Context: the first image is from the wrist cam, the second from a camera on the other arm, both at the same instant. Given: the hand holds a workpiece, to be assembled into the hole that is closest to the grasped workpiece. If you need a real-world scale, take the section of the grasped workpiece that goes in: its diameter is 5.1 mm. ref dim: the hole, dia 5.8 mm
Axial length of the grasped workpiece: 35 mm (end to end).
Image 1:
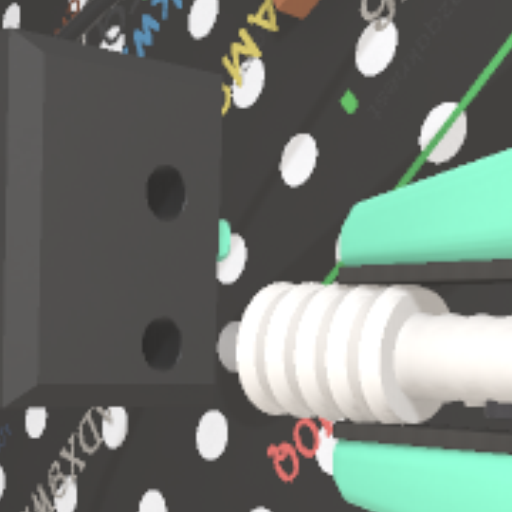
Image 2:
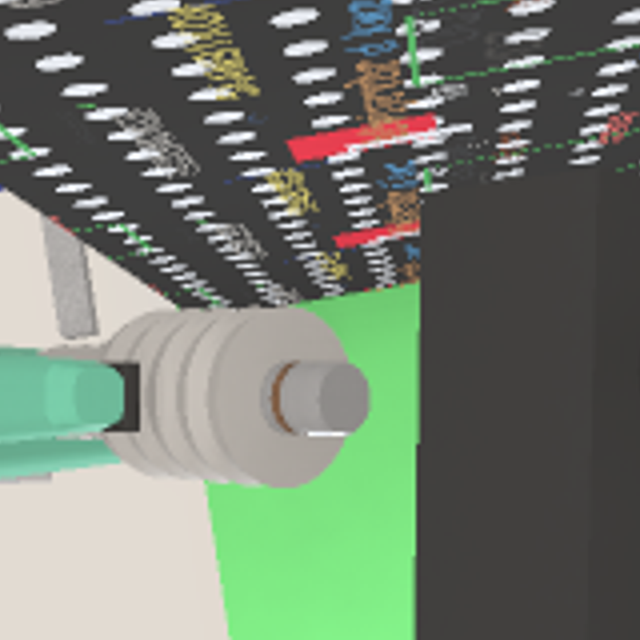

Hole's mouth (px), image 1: [162, 344]
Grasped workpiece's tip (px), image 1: [234, 346]
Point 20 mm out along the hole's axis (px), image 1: [306, 347]
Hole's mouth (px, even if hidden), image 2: [468, 378]
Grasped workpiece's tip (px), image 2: [345, 399]
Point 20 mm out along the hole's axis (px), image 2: [268, 384]
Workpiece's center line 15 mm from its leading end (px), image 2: [207, 395]
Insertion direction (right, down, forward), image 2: [0.64, 0.06, -0.77]
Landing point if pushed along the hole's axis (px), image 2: [467, 397]
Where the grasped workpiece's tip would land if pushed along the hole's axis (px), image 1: [154, 344]

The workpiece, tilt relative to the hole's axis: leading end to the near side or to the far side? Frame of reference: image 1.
Near side

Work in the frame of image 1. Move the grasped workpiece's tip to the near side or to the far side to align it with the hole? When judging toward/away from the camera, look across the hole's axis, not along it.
Far side

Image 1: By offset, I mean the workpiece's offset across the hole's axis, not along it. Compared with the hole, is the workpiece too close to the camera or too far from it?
Too close

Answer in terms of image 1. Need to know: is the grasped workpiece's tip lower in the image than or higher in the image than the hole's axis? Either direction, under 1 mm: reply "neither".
neither

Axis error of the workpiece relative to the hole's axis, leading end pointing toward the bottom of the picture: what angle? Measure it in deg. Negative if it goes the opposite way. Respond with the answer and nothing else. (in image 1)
-1
